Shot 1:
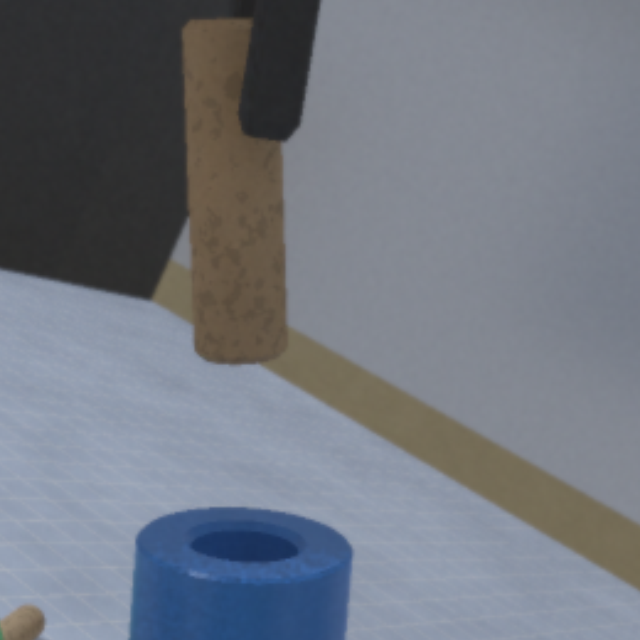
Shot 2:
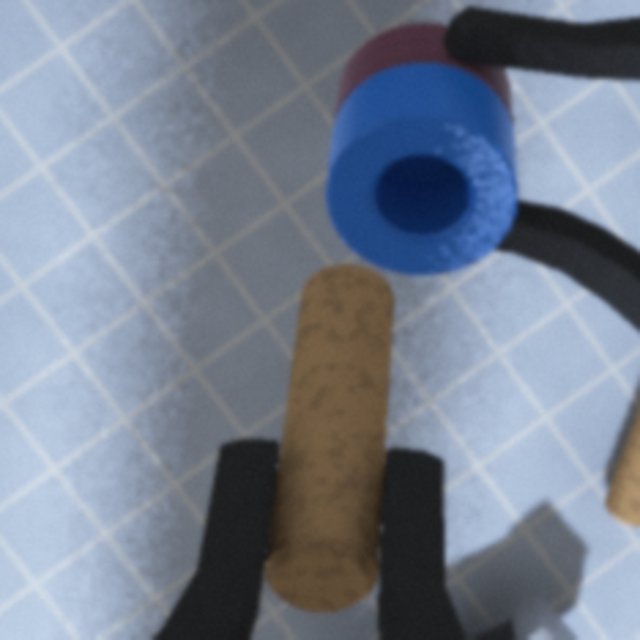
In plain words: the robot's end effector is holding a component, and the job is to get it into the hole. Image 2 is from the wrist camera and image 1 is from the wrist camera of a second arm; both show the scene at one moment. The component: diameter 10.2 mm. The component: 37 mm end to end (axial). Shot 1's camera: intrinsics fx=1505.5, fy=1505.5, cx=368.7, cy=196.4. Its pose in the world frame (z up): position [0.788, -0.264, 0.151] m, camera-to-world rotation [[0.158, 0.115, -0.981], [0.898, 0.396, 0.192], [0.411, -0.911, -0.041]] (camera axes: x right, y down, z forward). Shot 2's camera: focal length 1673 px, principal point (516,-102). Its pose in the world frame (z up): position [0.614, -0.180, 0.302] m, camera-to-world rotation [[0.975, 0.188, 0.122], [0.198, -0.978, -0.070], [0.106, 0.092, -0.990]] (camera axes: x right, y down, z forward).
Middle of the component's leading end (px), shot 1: (241,355)
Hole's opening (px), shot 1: (245,540)
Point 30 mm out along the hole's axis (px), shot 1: (267,260)
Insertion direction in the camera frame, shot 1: [-0.09, 0.99, 0.10]
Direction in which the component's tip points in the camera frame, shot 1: [0.02, 0.99, 0.13]
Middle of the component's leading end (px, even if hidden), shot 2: (348,293)
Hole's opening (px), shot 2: (422,199)
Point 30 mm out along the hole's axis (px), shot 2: (416,368)
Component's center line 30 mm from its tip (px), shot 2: (326,522)
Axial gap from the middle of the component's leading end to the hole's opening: 0.018 m
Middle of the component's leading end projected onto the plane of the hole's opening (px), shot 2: (357,197)
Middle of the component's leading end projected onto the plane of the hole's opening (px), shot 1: (228,516)

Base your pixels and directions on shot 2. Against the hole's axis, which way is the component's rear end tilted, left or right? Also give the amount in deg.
0°

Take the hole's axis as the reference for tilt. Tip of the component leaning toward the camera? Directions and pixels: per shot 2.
Yes

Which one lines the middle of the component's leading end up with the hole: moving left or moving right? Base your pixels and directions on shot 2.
Right

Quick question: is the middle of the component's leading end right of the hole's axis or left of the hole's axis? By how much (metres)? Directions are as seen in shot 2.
Left, 0.008 m

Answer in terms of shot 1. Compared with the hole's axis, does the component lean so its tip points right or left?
Right

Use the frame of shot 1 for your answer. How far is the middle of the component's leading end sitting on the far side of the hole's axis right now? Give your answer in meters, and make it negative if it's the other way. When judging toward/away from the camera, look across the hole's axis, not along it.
0.007

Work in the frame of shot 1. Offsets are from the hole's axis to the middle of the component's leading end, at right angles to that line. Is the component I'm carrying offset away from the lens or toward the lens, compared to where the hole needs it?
It's offset away from the lens.
